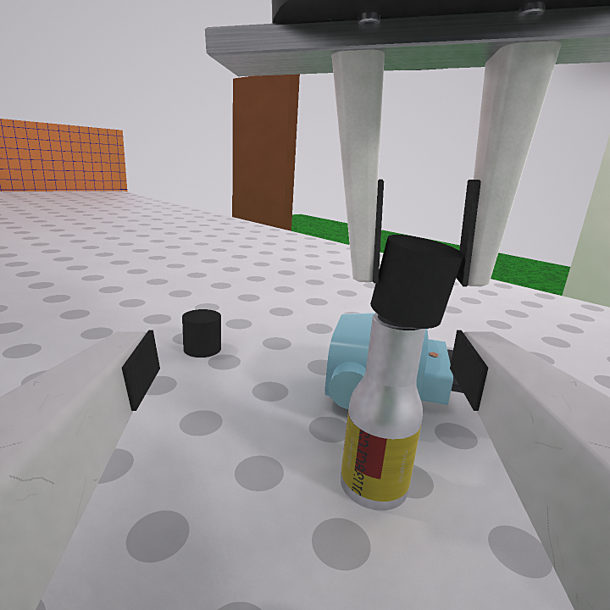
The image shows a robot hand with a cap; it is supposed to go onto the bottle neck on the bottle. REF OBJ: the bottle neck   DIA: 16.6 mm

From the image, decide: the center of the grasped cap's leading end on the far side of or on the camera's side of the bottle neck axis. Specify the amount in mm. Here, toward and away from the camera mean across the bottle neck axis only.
1.3 mm to the camera's side
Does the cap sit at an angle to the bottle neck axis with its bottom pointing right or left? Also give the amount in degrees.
7 deg left
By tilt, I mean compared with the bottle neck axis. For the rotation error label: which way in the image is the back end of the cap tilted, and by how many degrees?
Right, 7°
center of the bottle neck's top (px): (399, 318)
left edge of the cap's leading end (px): (370, 303)
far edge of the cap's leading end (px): (406, 301)
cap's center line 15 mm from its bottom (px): (418, 266)
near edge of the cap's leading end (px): (403, 325)
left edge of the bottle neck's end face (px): (372, 314)
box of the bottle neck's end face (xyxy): [372, 309, 426, 329]
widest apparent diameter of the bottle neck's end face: 54 px
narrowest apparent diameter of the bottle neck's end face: 18 px
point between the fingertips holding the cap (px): (417, 281)
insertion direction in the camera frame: [-0.07, 0.94, 0.34]
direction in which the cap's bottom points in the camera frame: [-0.17, 0.91, 0.39]
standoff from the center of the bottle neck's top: 2.9 mm
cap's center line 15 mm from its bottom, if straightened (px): (412, 265)
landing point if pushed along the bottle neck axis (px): (403, 321)
